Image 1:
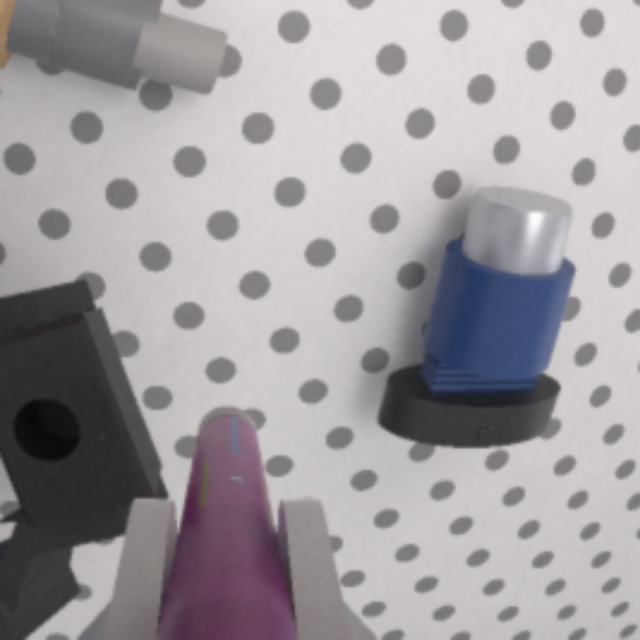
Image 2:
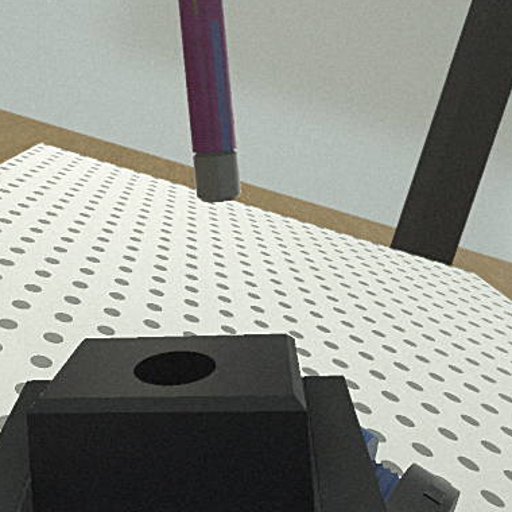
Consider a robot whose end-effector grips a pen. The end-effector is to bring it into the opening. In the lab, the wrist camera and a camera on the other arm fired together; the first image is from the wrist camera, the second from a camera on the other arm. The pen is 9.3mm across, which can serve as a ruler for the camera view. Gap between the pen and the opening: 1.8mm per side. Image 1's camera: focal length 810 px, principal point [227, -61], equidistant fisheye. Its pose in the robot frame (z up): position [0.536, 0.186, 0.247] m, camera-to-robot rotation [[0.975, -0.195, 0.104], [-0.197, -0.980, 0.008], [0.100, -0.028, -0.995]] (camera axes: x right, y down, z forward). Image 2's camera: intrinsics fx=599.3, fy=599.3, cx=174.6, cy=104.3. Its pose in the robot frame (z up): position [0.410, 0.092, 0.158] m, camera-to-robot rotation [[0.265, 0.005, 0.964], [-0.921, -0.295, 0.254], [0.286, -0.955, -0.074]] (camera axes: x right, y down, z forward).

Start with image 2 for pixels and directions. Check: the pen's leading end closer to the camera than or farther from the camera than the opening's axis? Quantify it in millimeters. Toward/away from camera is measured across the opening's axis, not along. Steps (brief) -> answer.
Image 2: leading end at [219, 199], opening at [174, 367]
Image 1: leading end at [227, 431], opening at [46, 430]
Let g be the gap along the axis, d the offset away from image 2's camera, and s the offset to the right in image 2
s ≈ 10.0 mm
In image 2 it looks 31.1 mm out along the axis: 0.93 g + 0.38 d - 0.02 s = 31.1
In image 1 it looks -19.2 mm out along the axis: 0.28 g - 0.89 d + 0.35 s = -19.2
Solving: g = 20.6 mm, d = 32.0 mm
Answer: Farther, 32.0 mm

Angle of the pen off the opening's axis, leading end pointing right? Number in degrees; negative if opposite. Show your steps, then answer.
Leading end at [219, 199]
30 mm back along its center line: [205, 56]
If it were straight, that would be at [208, 55]
The difference has a component of 2.9 px left
At about 4.79 px/mm, that's 2.9 / 4.79 = 0.6 mm
Its tail end leans asin(0.6 / 30) = 1° that way, so its leading end points right
Answer: 1
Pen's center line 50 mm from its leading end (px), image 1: [227, 521]
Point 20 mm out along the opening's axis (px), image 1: [23, 453]
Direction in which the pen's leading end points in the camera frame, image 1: [0.00, 0.40, 0.92]
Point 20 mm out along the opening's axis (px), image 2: [165, 236]
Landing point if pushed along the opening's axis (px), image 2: [226, 299]
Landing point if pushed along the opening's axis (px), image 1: [224, 409]
